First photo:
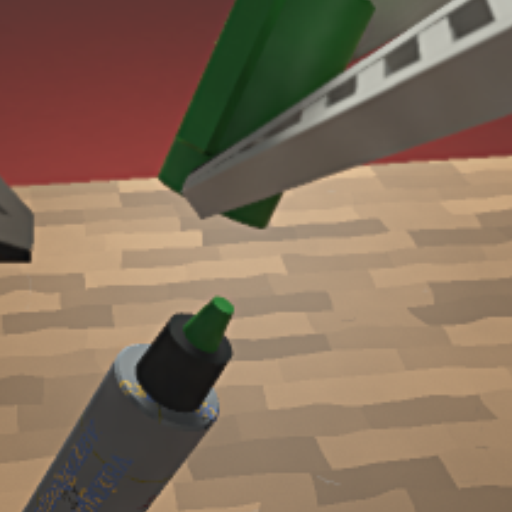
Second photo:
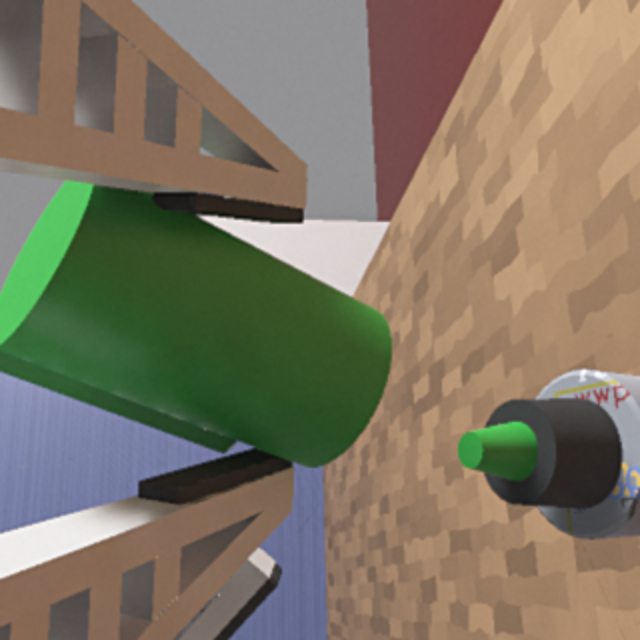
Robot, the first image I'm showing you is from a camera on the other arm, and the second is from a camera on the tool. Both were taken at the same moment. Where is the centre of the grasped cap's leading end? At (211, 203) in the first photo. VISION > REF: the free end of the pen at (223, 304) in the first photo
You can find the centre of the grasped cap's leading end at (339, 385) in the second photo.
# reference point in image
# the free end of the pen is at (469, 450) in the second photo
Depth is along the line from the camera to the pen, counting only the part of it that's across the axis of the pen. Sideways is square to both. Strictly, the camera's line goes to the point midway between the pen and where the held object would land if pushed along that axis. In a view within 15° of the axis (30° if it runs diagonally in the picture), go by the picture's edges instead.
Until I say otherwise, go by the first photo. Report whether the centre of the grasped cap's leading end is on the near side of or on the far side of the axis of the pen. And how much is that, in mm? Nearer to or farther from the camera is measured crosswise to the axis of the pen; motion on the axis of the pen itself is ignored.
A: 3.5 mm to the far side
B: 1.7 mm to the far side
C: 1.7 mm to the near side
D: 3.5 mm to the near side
A
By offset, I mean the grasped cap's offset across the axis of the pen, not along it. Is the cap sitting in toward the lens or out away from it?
out
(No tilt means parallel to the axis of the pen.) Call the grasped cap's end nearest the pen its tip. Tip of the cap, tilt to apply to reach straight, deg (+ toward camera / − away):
-16°
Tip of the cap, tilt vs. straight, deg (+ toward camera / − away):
16°
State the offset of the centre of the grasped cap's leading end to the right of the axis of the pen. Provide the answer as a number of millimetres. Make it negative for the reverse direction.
-9.9
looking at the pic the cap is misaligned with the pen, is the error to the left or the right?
to the left
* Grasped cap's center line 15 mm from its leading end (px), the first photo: (256, 106)
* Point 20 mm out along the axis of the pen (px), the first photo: (296, 198)
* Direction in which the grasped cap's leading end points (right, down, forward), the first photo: [-0.41, 0.86, 0.30]
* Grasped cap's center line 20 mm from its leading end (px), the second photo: (170, 309)
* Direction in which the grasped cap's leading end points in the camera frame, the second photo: [0.73, 0.44, 0.53]
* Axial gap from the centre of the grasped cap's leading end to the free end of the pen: 11.2 mm
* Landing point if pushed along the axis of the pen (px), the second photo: (420, 392)
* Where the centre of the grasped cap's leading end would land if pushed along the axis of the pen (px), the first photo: (175, 261)
